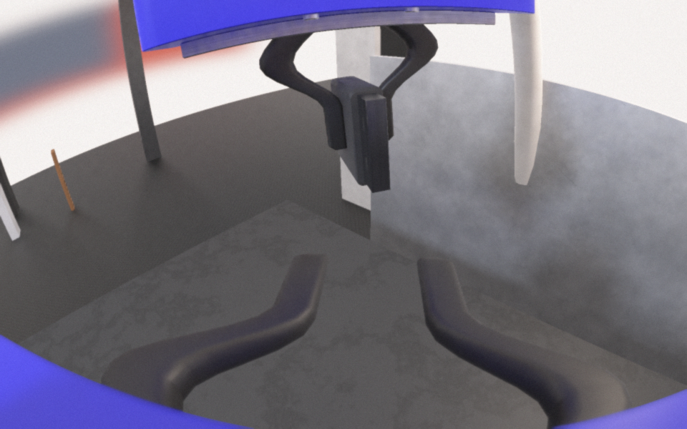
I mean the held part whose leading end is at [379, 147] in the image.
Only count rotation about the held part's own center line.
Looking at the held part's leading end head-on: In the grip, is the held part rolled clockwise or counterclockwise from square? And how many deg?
Clockwise, 1°
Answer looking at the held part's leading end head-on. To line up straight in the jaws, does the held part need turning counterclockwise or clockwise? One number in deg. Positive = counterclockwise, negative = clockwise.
1
